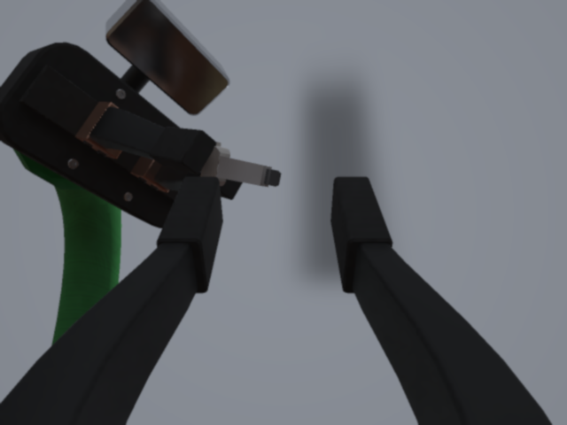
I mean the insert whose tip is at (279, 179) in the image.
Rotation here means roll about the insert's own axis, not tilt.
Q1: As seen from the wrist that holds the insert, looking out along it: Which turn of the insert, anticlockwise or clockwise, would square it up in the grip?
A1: anticlockwise
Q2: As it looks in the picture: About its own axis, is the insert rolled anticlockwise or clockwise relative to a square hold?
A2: anticlockwise
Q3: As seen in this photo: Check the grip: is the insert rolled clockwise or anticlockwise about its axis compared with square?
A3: anticlockwise
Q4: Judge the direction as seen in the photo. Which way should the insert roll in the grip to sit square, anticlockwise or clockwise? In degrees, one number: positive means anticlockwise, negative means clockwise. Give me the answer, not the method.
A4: -24
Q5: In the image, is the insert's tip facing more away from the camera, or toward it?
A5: toward
